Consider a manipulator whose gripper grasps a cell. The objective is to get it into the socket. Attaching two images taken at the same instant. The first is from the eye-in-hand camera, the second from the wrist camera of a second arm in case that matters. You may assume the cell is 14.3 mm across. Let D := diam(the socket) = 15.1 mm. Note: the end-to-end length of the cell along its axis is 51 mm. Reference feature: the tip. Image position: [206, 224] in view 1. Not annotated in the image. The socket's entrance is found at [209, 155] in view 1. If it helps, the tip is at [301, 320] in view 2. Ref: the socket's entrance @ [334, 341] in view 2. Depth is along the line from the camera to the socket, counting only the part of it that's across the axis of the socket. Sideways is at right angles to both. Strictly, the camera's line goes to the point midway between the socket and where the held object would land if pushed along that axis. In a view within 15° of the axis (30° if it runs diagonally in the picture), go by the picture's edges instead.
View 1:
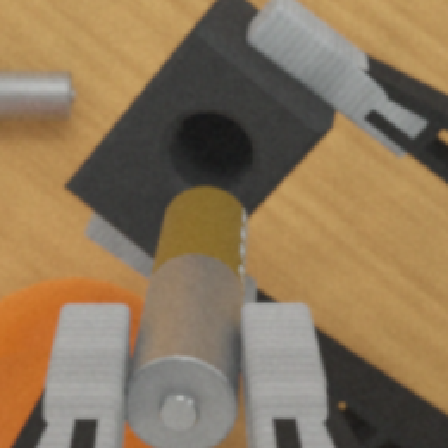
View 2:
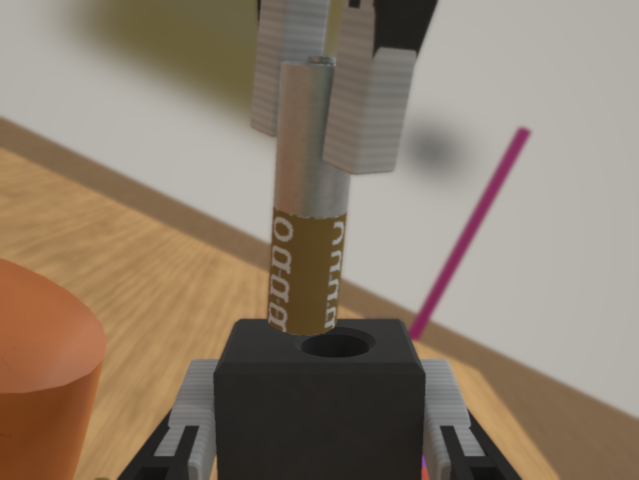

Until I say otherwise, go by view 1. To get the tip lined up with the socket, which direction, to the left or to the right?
left

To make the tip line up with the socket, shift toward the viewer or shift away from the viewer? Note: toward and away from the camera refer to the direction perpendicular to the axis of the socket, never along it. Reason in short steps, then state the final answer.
View 1: tip at [206, 224], socket at [209, 155]
View 2: tip at [301, 320], socket at [334, 341]
Let g be the gap along the axis, d the offset away from view 1's camera, and s the offset to the right in view 1
s ≈ 4.8 mm
In view 1 it looks 10.4 mm out along the axis: 0.42 g + 0.91 d - 0.03 s = 10.4
In view 2 it looks 4.1 mm out along the axis: 0.93 g - 0.1 d - 0.36 s = 4.1
Solving: g = 7.2 mm, d = 8.3 mm
Answer: toward

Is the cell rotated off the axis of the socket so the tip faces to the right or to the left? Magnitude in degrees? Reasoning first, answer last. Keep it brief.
Tip at [206, 224]
50 mm back along its center line: [179, 408]
If it were straight, that would be at [123, 401]
The difference has a component of 52.7 px to the right
At about 8.21 px/mm, that's 52.7 / 8.21 = 6.4 mm
Its tail end leans asin(6.4 / 50) = 7° that way, so its tip points to the left
Answer: left, 7 degrees
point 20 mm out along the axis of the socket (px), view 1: [183, 203]
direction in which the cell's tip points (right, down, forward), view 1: [0.08, -0.32, 0.94]
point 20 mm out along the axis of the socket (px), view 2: [335, 251]
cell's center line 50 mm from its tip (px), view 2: [321, 63]
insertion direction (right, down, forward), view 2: [0.00, 0.98, 0.21]
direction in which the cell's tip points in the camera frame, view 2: [-0.08, 0.95, 0.31]
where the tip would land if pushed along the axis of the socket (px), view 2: [301, 353]
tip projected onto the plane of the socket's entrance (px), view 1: [214, 206]

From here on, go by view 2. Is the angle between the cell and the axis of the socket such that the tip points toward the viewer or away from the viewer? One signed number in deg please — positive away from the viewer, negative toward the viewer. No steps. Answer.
6

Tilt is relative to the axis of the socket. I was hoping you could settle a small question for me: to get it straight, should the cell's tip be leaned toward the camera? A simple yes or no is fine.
Yes

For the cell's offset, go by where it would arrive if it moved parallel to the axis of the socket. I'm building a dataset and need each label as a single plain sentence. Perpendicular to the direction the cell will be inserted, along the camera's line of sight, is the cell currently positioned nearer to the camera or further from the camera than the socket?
It is positioned nearer to the camera.
